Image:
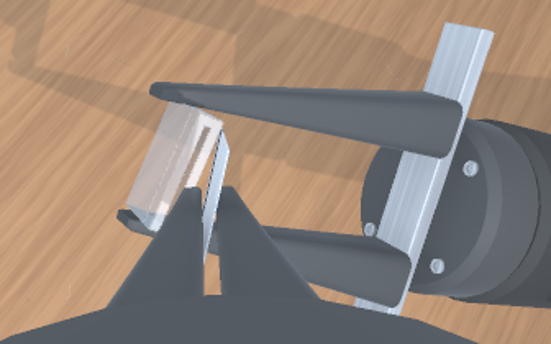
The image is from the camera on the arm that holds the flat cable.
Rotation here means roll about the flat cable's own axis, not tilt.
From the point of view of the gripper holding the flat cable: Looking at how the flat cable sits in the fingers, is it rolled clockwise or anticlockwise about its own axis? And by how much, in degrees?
15 degrees clockwise
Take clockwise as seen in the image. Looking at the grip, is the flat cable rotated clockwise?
yes
